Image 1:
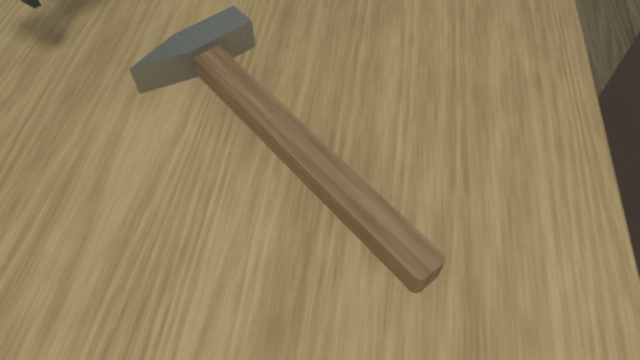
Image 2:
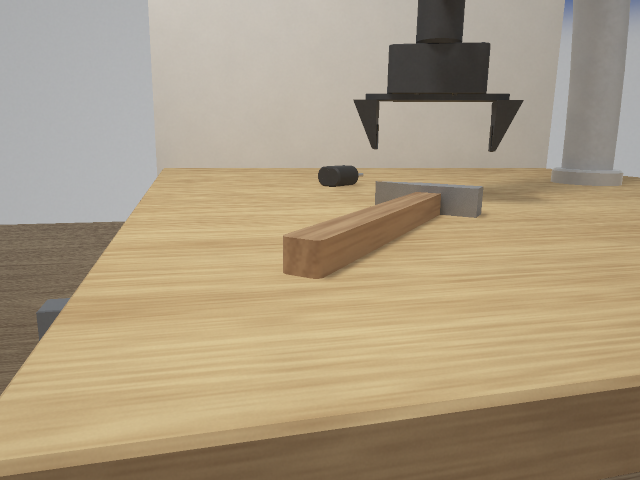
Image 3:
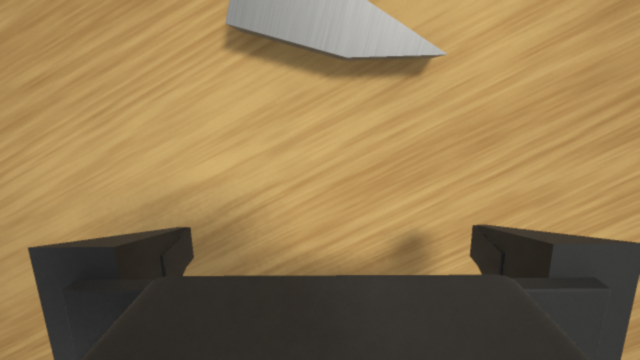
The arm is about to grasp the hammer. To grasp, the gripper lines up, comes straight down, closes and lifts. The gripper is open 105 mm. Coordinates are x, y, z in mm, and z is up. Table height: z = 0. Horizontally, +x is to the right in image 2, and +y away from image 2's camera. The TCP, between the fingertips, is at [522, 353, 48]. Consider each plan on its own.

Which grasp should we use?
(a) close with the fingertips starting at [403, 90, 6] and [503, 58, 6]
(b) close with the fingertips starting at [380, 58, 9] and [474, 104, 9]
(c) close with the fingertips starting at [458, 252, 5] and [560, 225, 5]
(c)

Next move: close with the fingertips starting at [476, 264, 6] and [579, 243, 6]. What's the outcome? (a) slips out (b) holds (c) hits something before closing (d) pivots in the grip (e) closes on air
b

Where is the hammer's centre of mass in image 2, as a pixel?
[429, 201]
